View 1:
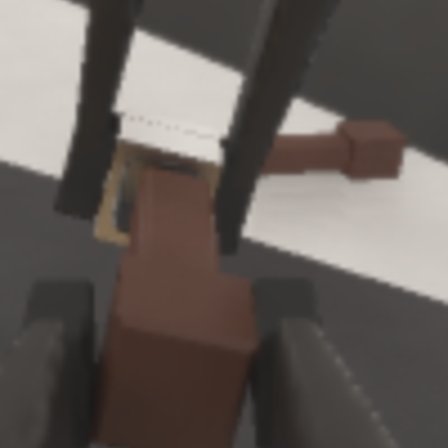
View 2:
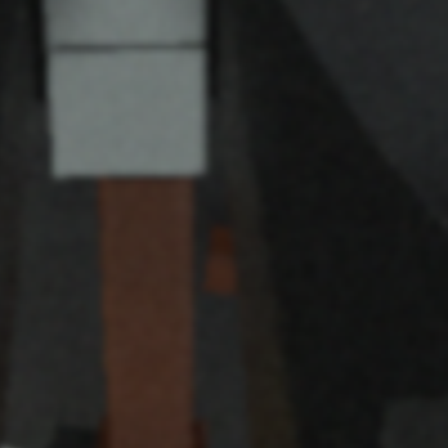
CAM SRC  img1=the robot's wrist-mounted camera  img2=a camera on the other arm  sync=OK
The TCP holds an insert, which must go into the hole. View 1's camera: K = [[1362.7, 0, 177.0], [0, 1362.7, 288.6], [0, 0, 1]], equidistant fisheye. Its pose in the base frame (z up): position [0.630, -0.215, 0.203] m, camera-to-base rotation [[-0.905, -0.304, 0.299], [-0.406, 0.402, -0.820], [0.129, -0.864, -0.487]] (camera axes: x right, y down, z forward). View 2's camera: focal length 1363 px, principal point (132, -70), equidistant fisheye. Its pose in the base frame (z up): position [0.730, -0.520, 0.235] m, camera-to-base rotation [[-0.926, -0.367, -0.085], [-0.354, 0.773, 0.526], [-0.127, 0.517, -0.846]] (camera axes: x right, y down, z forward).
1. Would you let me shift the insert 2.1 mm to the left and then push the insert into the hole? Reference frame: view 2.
No. Turn the insert 2° clockwise, as seen from its tail end. Then make that move, and guide it straight in.

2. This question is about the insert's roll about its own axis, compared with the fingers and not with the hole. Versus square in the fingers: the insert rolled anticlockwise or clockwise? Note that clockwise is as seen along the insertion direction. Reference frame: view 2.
clockwise
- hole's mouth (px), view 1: (157, 201)
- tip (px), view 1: (170, 206)
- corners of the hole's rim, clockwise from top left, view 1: (130, 155), (204, 174), (184, 245), (111, 227)
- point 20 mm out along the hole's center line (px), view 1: (157, 237)
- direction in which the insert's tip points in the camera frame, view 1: [-0.01, -0.34, 0.94]
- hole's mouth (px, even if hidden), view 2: (129, 137)
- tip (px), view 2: (146, 153)
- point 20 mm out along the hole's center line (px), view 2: (132, 264)
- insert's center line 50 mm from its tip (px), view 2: (152, 439)
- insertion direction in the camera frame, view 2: [-0.02, -0.93, -0.37]
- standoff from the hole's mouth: 2.3 mm
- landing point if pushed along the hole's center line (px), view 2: (146, 137)
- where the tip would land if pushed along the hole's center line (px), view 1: (170, 203)
